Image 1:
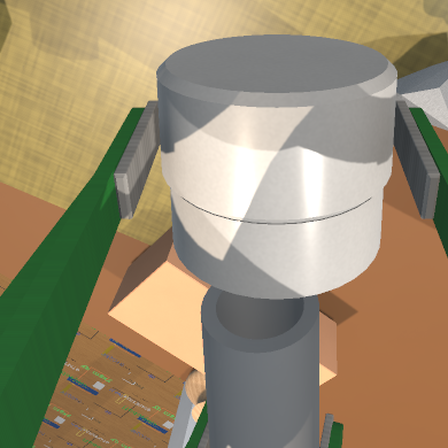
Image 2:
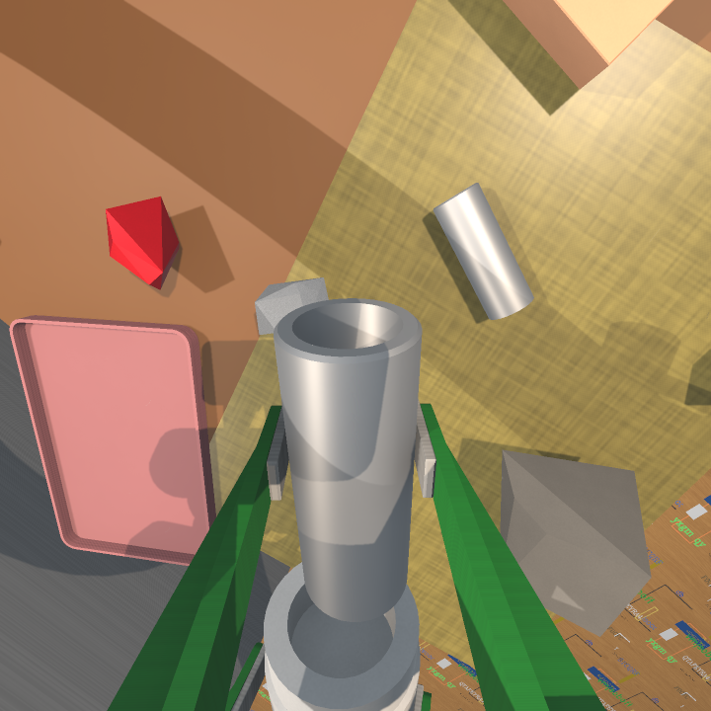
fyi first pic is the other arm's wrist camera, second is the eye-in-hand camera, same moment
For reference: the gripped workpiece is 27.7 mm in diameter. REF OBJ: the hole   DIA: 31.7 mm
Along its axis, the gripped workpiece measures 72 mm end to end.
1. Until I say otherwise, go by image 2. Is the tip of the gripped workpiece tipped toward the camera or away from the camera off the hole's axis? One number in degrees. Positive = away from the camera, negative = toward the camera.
-1

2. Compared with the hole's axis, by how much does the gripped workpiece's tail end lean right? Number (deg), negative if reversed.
-1
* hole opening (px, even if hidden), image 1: (276, 225)
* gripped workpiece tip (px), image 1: (260, 303)
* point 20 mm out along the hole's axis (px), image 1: (276, 302)
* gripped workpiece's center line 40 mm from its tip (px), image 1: (264, 437)
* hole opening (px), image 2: (341, 617)
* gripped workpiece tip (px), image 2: (355, 570)
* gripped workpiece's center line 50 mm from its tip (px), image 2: (350, 420)
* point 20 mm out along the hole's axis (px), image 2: (340, 575)
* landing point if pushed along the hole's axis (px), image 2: (355, 615)
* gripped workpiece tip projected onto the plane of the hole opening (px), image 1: (259, 221)
